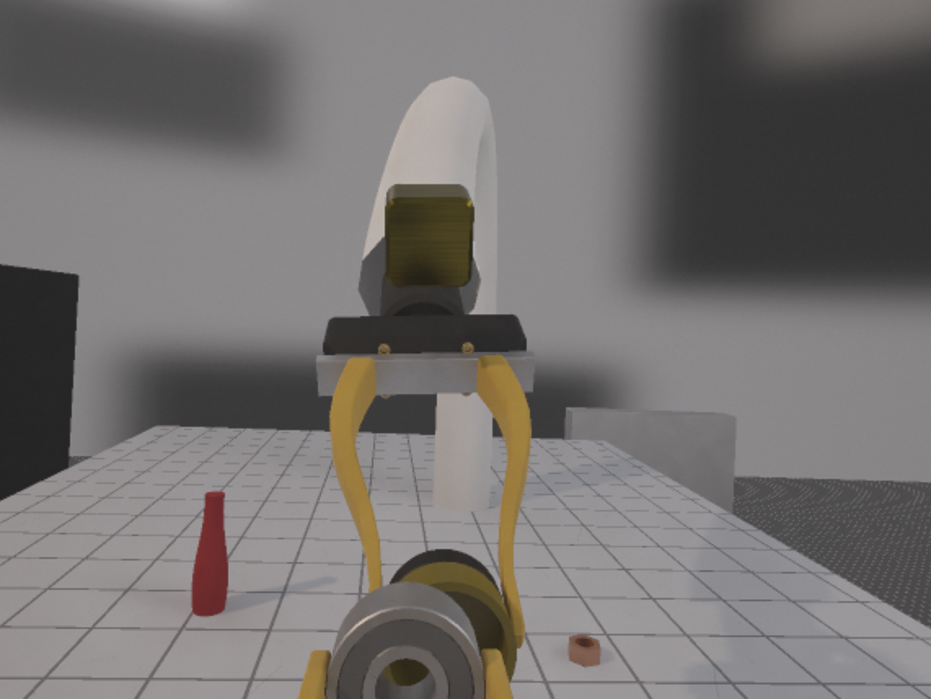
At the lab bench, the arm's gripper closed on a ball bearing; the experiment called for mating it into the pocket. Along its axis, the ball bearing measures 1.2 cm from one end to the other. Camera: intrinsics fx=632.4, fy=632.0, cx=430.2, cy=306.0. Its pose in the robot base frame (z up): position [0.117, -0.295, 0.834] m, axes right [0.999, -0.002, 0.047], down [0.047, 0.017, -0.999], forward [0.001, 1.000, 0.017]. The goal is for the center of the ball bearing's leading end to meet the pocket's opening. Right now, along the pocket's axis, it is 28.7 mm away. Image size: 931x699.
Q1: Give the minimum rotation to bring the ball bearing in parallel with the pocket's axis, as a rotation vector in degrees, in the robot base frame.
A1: [3, 0, 0]
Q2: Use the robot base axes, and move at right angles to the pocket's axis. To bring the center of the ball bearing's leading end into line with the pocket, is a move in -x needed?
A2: no
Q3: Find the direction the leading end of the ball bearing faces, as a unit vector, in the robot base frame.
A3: [-0.03, 1.00, -0.09]
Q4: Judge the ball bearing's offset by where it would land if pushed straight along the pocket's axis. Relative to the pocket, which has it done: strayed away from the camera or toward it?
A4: toward
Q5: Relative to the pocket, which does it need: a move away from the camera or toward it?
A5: away
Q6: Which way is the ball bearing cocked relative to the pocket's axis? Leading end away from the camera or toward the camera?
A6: away
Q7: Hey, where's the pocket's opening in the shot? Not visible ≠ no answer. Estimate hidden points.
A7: [448, 652]
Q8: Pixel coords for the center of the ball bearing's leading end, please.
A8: [405, 657]
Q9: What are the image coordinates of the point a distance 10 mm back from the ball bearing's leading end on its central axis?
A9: [405, 684]
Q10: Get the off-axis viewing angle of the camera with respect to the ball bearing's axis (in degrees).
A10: 23.2 degrees
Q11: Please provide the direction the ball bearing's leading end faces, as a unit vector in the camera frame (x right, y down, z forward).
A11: [-0.04, 0.10, 0.99]
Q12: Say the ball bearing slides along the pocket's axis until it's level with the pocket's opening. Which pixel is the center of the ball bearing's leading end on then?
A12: [406, 593]
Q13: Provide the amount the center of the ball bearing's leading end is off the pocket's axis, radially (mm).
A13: 16 mm
